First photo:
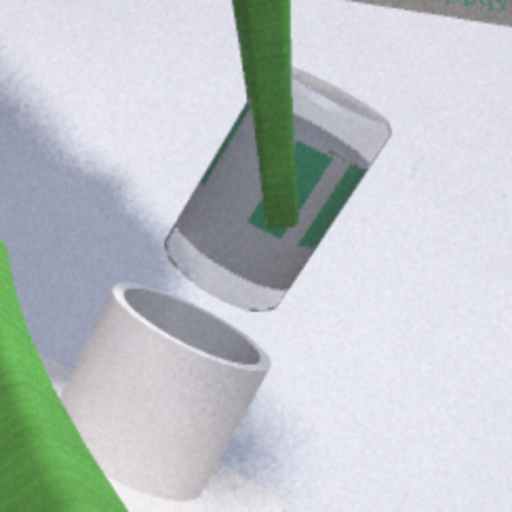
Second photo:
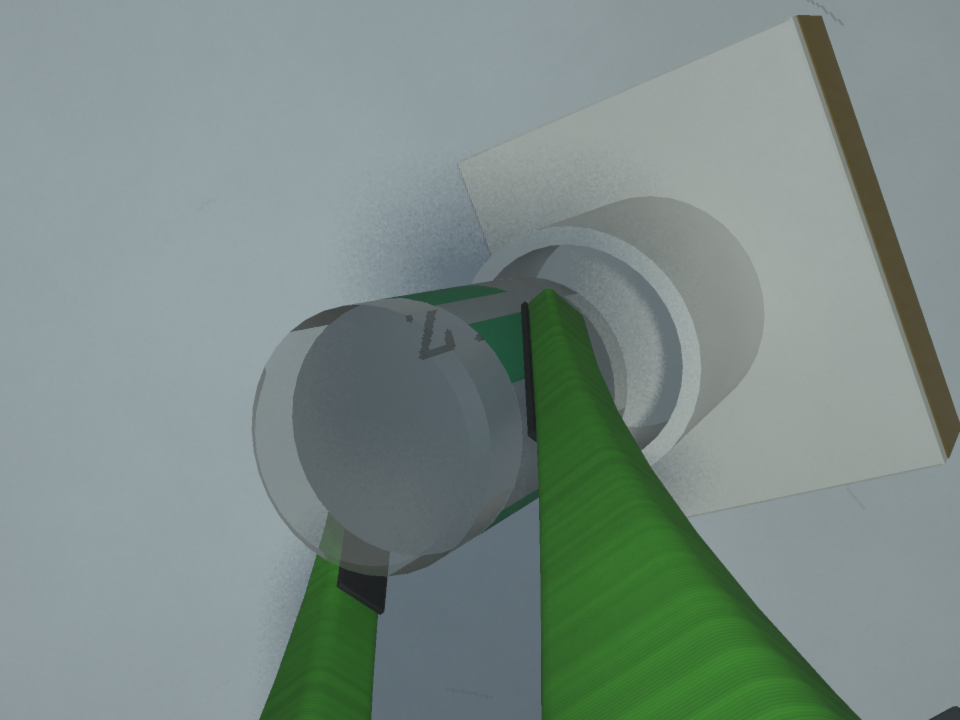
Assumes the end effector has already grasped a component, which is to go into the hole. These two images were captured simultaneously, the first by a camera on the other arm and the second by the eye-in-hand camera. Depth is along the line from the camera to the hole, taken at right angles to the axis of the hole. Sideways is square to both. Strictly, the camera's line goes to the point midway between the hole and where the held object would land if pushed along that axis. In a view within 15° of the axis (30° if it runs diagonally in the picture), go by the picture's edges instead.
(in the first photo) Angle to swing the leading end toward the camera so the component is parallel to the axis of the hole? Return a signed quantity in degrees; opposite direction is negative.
6

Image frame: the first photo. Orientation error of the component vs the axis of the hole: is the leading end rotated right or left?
Left

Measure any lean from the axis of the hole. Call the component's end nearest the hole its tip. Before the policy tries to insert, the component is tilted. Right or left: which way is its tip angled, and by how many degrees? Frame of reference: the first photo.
Left, 5 degrees

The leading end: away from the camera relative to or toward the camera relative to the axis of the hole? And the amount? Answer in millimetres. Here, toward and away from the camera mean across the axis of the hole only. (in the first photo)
Away, 1 mm

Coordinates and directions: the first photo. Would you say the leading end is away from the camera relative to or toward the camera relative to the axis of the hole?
Away
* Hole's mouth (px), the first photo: (191, 324)
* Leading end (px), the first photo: (217, 277)
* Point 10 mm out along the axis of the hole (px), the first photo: (206, 294)
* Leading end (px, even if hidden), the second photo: (532, 379)
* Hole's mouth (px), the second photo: (572, 357)
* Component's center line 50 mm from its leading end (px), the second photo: (396, 430)
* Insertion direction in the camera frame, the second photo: [0.47, -0.25, 0.85]
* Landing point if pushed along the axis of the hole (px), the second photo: (567, 357)
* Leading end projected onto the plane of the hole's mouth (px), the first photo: (193, 324)

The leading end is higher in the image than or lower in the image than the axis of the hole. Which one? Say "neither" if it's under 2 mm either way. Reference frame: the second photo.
neither
